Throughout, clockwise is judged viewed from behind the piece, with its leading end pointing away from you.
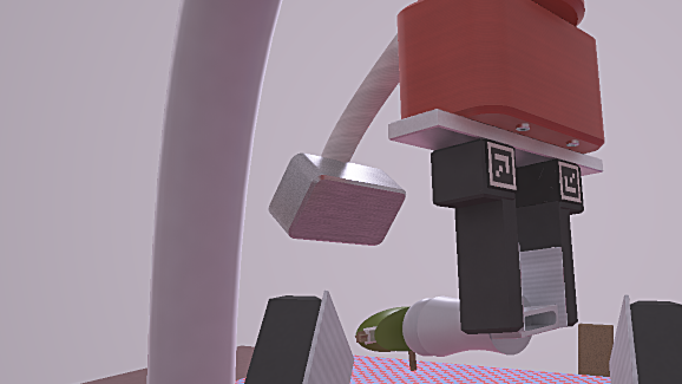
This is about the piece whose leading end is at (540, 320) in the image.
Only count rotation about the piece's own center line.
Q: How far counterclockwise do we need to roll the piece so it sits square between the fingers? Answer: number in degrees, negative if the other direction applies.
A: 5
